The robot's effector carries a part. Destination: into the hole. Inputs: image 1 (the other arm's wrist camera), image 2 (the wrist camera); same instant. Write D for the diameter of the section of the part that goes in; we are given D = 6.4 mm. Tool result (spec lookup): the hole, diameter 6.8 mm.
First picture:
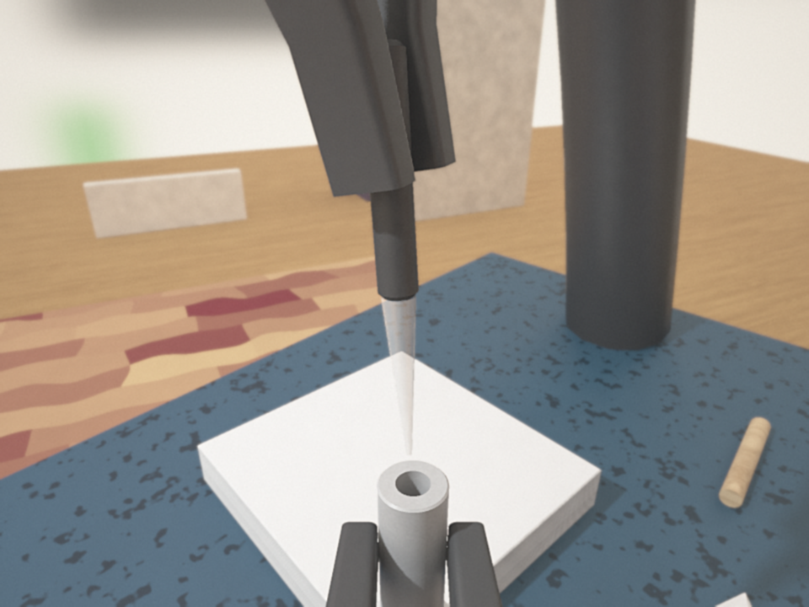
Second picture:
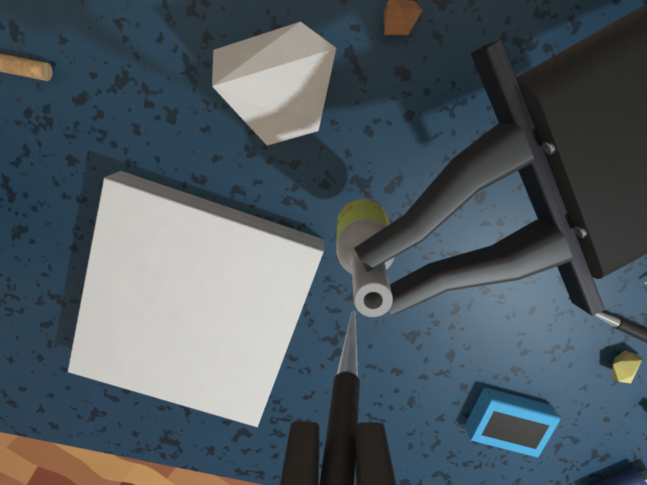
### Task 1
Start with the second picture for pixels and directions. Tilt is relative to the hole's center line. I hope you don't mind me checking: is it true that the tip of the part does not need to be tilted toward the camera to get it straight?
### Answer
Yes
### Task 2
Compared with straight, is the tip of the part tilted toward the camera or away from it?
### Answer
The tip is tilted 6° toward the camera.
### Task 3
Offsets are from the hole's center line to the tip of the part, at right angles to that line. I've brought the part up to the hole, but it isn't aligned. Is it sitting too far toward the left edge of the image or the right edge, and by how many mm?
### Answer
The left edge, 7.2 mm
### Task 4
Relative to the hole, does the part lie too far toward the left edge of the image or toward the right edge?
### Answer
It lies too far toward the left edge.
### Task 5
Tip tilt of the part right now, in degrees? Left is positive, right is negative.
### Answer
-5°
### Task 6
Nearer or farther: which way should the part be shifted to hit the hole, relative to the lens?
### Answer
Nearer
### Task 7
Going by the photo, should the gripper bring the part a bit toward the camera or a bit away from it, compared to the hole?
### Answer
A bit toward the camera, 3.7 mm.
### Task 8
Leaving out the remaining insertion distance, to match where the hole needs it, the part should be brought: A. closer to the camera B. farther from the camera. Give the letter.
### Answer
A
